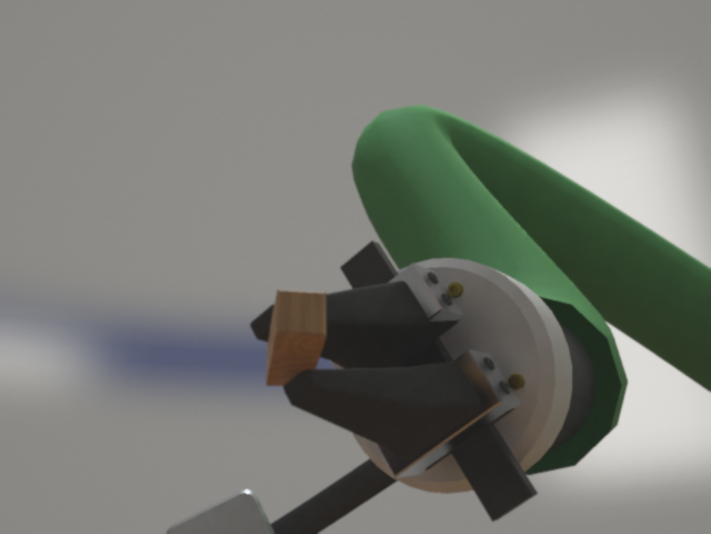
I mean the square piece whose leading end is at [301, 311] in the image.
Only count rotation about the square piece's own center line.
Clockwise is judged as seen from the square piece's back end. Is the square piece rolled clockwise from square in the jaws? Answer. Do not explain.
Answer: no
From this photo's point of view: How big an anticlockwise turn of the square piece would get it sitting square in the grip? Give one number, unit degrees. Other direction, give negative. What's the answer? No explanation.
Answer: +27
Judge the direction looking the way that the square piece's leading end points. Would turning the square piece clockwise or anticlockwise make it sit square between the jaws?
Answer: clockwise
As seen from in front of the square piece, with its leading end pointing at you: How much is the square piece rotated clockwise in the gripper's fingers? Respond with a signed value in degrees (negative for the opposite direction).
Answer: +27
